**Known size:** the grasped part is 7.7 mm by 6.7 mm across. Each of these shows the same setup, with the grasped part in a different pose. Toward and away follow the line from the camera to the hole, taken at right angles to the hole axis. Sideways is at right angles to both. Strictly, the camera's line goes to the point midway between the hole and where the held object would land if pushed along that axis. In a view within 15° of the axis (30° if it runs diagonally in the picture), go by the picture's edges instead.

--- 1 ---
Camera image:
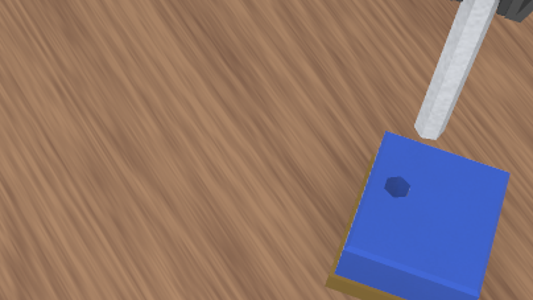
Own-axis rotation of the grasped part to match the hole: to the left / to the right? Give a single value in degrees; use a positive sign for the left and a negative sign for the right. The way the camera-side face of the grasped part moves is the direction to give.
-19.0

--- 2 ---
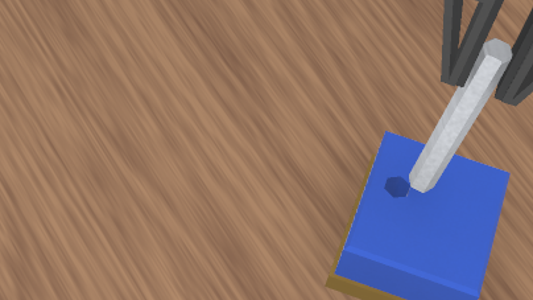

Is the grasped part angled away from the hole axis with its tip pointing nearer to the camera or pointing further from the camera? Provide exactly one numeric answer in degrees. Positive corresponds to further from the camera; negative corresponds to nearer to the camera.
1.1

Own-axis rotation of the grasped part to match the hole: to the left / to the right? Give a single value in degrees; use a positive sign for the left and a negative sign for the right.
23.6

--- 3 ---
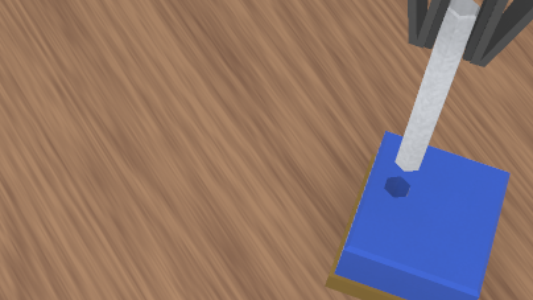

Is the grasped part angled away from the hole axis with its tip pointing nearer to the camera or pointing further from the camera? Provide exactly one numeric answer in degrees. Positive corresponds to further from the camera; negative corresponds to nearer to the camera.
-0.3

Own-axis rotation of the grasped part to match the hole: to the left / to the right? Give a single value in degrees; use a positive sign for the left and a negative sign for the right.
-3.7

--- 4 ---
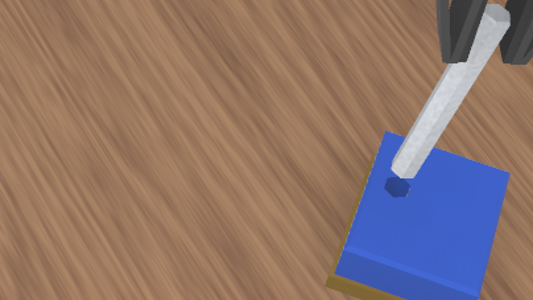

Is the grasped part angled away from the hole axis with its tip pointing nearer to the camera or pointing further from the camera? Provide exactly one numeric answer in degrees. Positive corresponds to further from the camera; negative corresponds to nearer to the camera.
-6.9

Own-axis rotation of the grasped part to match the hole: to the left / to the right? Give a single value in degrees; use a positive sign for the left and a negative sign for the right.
3.9

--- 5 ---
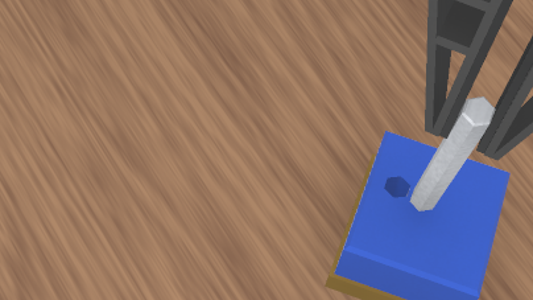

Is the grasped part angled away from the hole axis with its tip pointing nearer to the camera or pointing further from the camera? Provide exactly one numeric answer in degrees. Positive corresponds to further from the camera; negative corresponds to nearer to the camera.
14.5

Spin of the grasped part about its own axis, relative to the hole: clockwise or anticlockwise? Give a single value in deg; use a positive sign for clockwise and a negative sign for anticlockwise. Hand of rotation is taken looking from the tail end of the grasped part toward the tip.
0.4

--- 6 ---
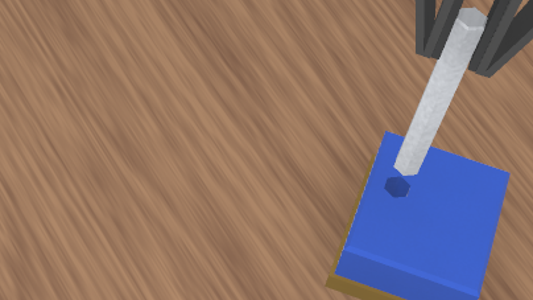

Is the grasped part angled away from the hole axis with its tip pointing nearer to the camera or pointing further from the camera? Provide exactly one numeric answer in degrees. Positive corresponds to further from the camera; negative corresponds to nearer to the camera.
0.0

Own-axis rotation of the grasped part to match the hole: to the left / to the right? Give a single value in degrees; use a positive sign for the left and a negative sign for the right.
0.0

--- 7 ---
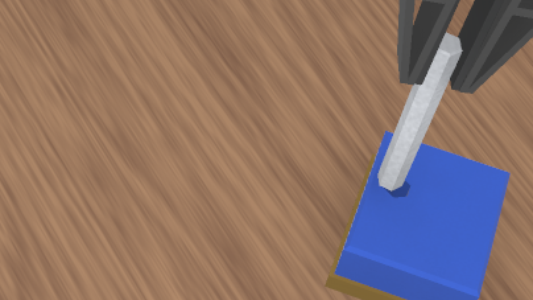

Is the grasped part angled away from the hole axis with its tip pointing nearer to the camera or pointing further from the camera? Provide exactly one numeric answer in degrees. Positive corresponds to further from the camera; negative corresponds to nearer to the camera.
0.0

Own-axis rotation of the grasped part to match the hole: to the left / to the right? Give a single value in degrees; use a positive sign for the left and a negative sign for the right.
21.6
